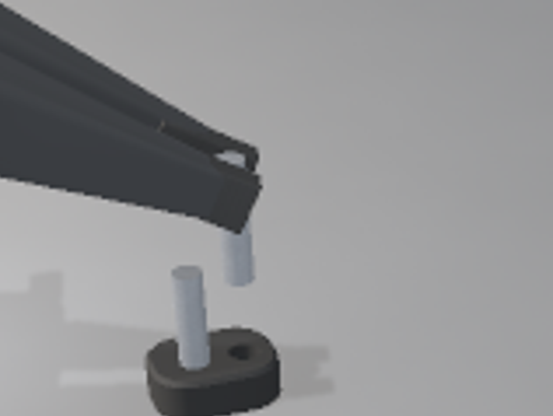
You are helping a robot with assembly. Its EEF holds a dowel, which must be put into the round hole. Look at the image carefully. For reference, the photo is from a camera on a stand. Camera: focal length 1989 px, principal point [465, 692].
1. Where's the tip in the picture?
[239, 279]

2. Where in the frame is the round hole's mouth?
[244, 351]

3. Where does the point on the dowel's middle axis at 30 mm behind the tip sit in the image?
[231, 188]

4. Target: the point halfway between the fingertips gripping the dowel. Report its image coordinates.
[249, 191]

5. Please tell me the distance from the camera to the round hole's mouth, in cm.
64.2 cm

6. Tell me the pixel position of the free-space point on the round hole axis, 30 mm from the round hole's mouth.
[237, 265]

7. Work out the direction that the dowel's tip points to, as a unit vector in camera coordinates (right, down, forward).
[0.00, 0.77, 0.64]

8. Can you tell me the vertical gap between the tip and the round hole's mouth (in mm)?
25 mm

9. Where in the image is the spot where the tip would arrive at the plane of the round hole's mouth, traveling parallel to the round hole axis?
[244, 351]

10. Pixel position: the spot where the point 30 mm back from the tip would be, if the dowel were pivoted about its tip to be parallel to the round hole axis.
[232, 188]

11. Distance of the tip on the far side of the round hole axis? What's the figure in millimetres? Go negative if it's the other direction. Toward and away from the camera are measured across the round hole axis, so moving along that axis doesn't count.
0

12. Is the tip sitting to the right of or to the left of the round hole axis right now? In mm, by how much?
0 mm
